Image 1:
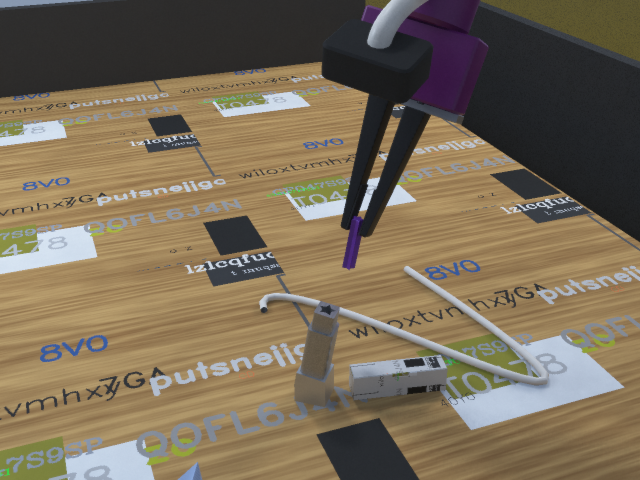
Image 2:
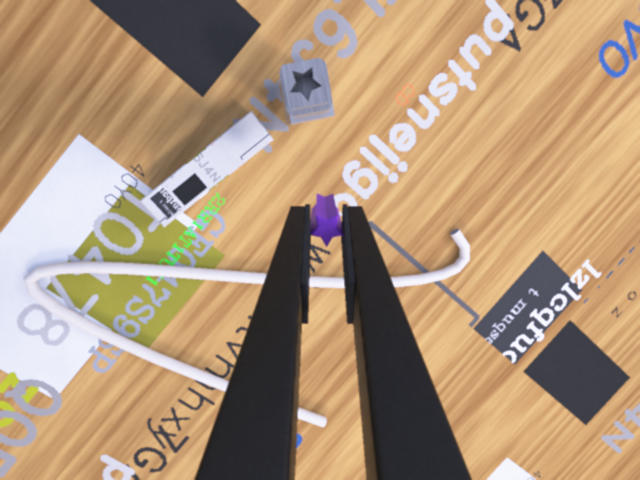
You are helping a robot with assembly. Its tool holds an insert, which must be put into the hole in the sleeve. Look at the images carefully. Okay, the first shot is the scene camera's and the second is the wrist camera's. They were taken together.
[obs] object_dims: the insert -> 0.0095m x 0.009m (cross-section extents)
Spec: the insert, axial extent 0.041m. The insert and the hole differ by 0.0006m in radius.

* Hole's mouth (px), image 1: [327, 309]
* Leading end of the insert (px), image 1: [348, 266]
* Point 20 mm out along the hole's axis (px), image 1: [331, 286]
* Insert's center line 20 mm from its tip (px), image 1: [352, 243]
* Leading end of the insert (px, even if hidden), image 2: [324, 204]
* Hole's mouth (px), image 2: [304, 83]
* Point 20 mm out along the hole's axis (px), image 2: [302, 76]
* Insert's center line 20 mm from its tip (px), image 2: [325, 214]
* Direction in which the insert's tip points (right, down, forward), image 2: [0.00, -0.25, 0.97]
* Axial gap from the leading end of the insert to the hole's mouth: 11.0 mm
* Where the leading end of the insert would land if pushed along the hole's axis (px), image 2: [324, 199]
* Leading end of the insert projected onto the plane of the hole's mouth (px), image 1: [345, 279]
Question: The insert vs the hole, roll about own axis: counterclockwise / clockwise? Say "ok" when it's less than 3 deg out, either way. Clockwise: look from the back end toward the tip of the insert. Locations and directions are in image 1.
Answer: Clockwise
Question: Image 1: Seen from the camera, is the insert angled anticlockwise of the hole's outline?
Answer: No
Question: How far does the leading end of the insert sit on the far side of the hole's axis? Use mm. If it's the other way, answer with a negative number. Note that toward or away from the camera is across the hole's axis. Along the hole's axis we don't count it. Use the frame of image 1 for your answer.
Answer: 42.0
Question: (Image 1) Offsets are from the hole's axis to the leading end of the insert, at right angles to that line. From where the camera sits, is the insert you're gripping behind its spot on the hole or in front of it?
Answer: Behind
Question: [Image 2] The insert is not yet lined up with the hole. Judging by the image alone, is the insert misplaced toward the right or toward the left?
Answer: Toward the right
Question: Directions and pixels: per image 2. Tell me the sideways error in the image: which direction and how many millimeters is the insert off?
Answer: Right, 7.2 mm
